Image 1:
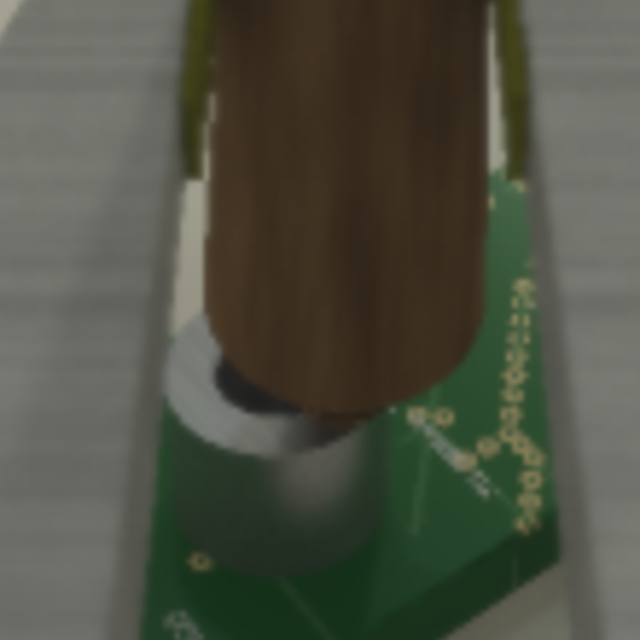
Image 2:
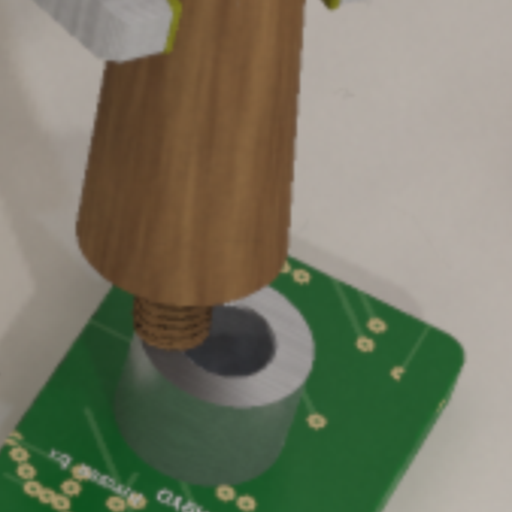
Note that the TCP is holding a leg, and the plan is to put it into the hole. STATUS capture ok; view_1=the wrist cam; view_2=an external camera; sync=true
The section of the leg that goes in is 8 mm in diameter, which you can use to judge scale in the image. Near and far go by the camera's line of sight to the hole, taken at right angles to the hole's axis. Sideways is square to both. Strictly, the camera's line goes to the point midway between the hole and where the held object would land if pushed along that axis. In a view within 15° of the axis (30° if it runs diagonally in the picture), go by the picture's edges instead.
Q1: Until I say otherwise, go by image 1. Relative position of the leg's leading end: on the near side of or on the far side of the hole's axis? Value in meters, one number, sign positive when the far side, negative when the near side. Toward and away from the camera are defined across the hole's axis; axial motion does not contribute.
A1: -0.0028

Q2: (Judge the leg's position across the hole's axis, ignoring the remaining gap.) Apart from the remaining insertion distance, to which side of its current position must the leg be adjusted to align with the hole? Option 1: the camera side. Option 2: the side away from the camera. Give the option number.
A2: 2

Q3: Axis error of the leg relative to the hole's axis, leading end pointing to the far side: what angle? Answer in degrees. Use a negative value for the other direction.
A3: 10

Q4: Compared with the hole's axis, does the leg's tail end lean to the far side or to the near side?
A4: near side

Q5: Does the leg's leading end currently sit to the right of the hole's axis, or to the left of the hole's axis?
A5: right

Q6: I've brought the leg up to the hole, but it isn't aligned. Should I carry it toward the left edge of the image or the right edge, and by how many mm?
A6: The left edge, 5.0 mm

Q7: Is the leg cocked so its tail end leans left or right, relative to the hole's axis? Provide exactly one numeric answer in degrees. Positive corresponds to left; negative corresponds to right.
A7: -1

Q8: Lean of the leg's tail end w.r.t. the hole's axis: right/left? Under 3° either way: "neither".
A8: neither
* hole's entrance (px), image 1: (276, 366)
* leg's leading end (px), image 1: (341, 385)
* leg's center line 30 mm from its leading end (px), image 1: (349, 117)
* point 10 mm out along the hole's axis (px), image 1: (273, 268)
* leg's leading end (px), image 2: (170, 326)
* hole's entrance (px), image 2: (226, 337)
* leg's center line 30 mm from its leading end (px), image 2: (199, 94)
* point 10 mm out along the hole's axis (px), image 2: (247, 273)
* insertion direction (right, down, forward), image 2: [-0.08, 0.68, 0.73]
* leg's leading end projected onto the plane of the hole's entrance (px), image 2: (169, 330)
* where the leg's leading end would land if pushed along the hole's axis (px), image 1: (341, 392)

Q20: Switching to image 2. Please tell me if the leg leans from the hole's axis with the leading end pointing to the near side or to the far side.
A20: near side

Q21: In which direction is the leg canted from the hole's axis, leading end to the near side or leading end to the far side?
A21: near side

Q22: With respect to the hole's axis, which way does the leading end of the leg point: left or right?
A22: right

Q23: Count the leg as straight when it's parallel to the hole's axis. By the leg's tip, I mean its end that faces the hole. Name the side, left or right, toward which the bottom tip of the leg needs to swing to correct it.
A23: left
